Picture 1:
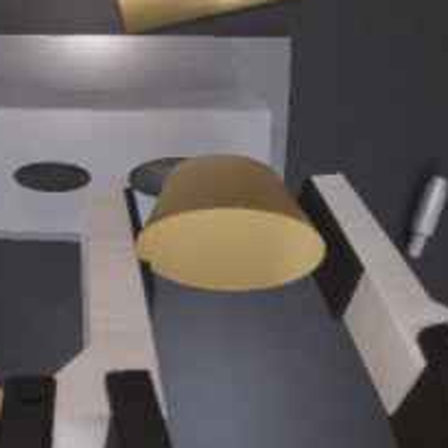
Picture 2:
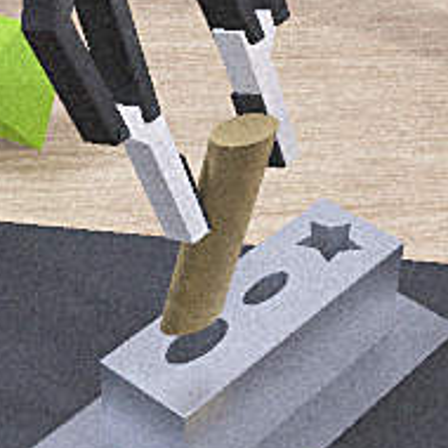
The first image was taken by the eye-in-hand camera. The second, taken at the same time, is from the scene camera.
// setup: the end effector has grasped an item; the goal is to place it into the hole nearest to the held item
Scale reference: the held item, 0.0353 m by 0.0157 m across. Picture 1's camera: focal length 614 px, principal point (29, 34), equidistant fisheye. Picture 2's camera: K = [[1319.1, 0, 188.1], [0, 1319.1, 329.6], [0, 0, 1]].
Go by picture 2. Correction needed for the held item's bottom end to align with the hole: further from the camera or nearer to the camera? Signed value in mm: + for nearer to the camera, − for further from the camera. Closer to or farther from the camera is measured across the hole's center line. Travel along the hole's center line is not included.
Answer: -13

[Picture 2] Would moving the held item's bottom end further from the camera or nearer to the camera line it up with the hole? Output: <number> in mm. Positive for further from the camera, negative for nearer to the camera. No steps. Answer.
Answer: 13

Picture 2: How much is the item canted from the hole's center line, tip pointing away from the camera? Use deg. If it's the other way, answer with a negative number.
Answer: -4

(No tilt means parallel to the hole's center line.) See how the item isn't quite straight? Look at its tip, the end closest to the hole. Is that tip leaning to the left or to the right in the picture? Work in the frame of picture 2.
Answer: Left

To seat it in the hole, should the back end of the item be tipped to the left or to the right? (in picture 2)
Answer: left

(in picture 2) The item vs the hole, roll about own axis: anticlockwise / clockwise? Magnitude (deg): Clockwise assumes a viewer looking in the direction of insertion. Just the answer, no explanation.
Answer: 0°

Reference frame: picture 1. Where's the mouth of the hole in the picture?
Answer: (176, 178)

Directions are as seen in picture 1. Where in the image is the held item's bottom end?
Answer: (222, 177)

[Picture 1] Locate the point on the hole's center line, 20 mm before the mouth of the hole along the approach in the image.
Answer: (184, 194)

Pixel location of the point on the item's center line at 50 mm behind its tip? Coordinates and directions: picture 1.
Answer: (226, 208)

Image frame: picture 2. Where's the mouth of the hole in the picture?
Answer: (197, 340)

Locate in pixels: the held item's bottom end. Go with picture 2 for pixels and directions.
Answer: (191, 316)

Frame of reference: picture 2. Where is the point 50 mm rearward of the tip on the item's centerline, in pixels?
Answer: (220, 216)

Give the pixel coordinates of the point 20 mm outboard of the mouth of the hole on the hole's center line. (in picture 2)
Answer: (197, 306)

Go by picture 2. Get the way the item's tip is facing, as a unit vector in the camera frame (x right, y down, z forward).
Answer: [-0.21, 0.75, 0.62]

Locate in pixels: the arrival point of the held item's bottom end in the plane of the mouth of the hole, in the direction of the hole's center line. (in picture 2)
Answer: (191, 363)

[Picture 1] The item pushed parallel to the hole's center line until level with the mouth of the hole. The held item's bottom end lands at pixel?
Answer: (208, 159)

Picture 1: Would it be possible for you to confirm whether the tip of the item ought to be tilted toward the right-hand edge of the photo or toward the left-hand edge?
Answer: It ought to be tilted toward the left-hand edge.

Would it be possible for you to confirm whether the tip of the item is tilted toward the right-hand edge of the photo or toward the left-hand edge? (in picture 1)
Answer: It is tilted toward the right-hand edge.
